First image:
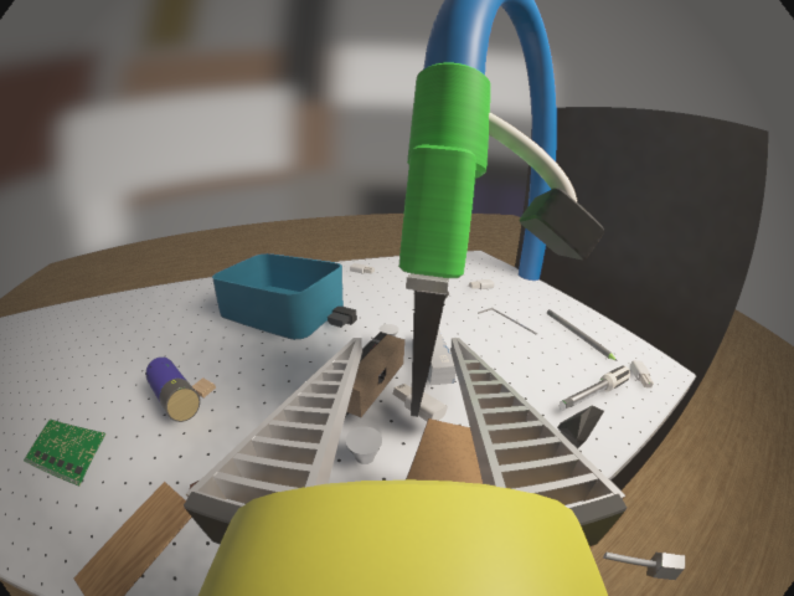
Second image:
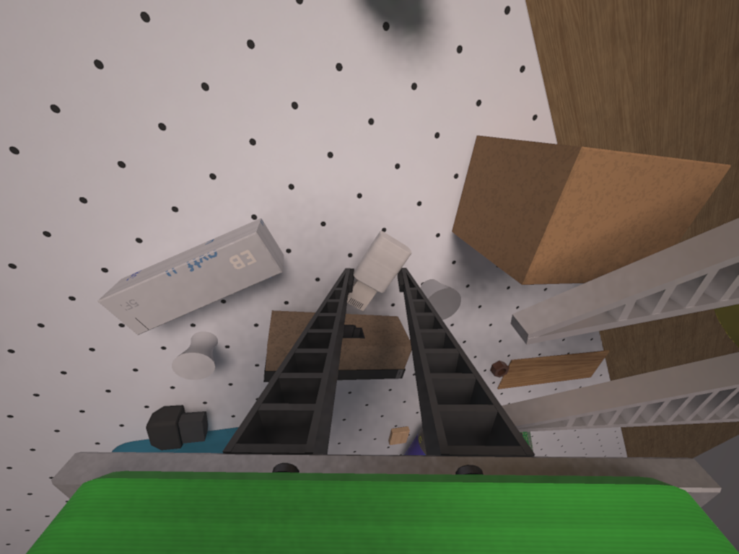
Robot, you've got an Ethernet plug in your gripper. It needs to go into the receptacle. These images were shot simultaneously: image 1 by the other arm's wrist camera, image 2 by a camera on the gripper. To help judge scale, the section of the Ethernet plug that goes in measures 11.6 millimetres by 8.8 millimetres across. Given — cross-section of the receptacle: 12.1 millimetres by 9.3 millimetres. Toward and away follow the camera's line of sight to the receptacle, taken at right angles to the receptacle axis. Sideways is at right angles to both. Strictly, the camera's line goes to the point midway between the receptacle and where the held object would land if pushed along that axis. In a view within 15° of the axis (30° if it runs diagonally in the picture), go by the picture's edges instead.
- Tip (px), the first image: [398, 388]
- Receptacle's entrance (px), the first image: [382, 375]
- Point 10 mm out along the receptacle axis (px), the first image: [394, 379]
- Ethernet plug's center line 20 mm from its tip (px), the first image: [417, 401]
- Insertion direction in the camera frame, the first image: [-0.90, -0.22, 0.37]
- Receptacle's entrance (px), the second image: [351, 332]
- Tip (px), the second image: [353, 303]
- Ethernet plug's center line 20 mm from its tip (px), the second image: [373, 274]
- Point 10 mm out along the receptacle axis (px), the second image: [354, 317]
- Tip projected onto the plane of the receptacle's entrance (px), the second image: [349, 323]
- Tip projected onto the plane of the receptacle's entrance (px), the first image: [382, 383]
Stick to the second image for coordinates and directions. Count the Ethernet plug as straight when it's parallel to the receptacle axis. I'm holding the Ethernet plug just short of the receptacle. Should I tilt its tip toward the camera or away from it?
Away from the camera.
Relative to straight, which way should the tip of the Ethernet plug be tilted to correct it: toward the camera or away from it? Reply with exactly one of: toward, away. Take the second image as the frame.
away
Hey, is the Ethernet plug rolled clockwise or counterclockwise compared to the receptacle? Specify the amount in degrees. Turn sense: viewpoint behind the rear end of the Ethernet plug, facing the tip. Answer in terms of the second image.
14 degrees clockwise
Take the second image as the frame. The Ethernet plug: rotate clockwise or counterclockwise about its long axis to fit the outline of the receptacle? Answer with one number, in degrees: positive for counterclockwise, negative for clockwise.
14
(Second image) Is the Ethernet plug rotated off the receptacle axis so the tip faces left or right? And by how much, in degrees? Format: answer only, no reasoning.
19 degrees left
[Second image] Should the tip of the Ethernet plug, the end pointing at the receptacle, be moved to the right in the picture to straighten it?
Yes
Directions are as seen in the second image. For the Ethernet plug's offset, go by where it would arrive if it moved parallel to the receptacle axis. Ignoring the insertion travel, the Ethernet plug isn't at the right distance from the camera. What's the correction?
Bring it closer to the camera.
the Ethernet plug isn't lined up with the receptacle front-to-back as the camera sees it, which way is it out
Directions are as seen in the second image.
back, away from the camera
